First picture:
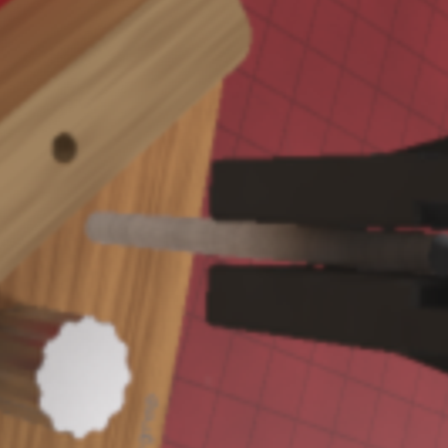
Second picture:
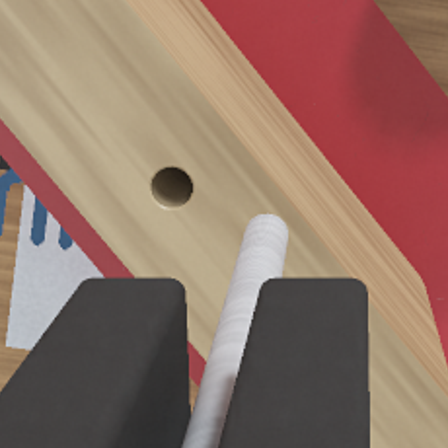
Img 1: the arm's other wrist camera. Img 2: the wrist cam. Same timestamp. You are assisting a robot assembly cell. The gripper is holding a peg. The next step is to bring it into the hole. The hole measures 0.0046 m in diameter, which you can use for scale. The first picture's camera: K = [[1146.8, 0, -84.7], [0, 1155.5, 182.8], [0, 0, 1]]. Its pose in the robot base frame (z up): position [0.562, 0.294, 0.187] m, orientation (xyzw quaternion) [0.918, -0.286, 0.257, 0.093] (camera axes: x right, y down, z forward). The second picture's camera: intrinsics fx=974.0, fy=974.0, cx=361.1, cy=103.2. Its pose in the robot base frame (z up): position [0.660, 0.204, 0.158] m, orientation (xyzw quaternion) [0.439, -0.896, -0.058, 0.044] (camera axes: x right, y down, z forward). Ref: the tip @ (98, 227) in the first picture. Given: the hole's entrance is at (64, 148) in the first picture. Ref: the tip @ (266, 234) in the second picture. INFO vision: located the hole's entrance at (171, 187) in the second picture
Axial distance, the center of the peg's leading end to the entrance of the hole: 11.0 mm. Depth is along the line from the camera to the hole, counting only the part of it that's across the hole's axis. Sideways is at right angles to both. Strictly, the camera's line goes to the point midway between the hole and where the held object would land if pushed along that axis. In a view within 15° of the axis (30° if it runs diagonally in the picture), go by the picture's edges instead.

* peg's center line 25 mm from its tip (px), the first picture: (226, 237)
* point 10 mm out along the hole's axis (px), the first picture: (109, 148)
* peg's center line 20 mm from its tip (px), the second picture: (247, 318)
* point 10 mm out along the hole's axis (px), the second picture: (155, 210)
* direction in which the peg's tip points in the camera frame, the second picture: [-0.02, -0.20, 0.98]
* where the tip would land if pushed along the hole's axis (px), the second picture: (273, 206)
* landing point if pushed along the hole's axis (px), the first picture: (48, 223)
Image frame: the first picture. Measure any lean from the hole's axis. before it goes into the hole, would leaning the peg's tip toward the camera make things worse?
no
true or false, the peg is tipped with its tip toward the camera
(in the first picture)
false
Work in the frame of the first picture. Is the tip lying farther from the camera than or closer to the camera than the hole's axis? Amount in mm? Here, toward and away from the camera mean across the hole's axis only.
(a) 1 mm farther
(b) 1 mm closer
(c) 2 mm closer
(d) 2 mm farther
c
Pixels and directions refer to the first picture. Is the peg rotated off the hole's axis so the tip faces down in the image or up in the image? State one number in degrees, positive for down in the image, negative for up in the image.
0
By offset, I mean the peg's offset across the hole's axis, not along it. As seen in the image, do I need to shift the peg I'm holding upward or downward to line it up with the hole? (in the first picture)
upward
